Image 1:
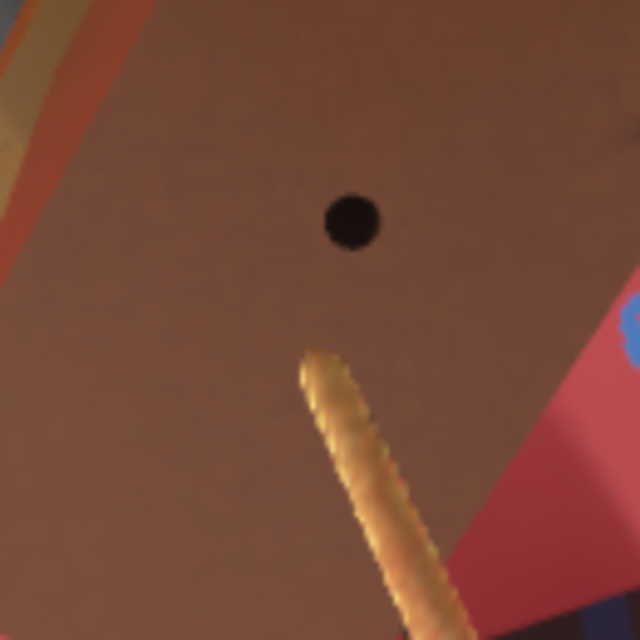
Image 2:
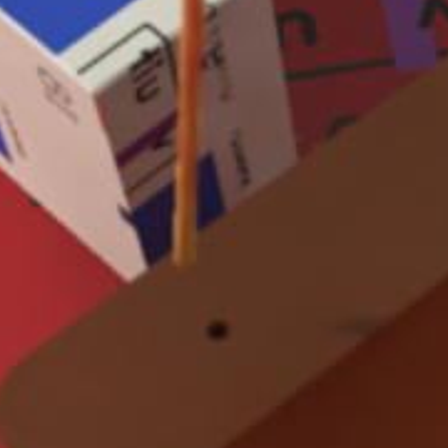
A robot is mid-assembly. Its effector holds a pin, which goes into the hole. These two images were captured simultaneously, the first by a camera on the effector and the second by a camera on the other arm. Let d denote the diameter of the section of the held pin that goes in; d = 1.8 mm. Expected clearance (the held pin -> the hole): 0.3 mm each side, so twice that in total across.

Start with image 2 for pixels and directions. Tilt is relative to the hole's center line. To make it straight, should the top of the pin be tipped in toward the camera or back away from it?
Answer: It should be tipped 6.4 degrees back away from the camera.

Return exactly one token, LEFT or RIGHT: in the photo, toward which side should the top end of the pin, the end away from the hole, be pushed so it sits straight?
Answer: LEFT

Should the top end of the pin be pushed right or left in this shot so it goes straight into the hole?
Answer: Left.

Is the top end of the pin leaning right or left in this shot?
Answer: Right.

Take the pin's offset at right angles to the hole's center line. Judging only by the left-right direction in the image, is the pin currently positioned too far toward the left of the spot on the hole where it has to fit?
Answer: Yes
